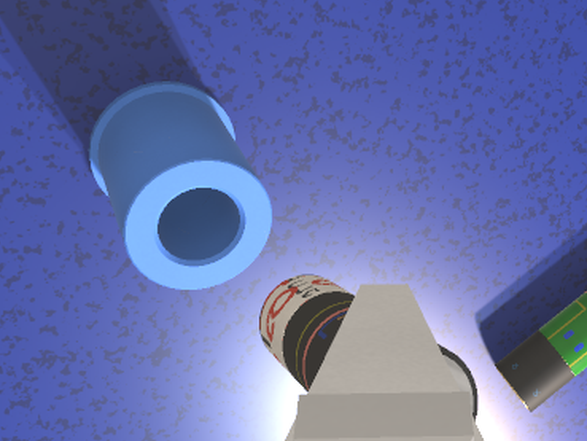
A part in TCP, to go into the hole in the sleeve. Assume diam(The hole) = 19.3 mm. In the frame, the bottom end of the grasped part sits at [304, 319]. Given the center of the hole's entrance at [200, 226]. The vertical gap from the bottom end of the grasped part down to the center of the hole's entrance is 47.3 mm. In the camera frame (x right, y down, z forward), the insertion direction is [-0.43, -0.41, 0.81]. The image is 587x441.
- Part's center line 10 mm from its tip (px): [317, 329]
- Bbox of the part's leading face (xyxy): [259, 274, 348, 365]
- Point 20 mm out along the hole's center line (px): [220, 268]
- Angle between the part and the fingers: 29°
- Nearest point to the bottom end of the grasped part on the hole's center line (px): [252, 337]
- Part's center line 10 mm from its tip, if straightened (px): [320, 347]
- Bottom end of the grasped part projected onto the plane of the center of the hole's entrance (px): [244, 213]

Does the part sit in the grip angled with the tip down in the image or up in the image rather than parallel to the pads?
Down

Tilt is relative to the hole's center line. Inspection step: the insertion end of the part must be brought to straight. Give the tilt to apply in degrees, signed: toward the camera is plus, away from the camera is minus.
21°

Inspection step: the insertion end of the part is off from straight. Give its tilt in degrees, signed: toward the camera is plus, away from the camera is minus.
-21°

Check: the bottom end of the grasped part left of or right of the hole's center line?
Right

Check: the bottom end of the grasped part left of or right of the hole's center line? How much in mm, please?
10.4 mm right
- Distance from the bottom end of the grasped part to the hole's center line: 10.6 mm
